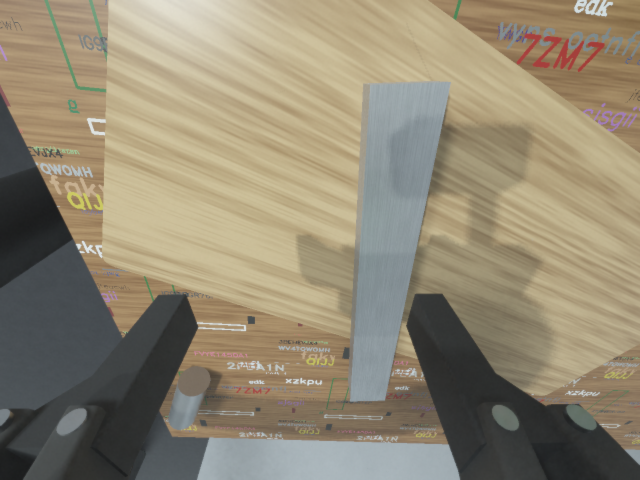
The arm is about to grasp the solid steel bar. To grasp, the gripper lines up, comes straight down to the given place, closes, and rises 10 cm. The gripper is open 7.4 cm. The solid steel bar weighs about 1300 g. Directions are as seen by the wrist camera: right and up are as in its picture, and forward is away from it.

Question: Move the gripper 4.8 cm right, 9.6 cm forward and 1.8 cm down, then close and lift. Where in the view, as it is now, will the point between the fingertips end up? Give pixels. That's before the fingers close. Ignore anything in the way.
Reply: [378, 300]

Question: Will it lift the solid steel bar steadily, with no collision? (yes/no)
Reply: yes

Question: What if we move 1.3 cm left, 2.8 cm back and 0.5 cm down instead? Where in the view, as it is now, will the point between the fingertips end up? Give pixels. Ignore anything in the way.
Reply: [238, 364]

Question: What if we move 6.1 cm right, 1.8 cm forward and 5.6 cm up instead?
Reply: [452, 164]

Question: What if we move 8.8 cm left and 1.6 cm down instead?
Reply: [45, 358]

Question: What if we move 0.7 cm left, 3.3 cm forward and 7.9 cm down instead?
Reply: [292, 461]

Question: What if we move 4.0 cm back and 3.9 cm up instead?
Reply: [287, 161]

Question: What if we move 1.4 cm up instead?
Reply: [301, 271]

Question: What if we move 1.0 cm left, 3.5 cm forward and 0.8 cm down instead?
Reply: [286, 308]

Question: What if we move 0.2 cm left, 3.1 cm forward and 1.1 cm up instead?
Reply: [301, 268]
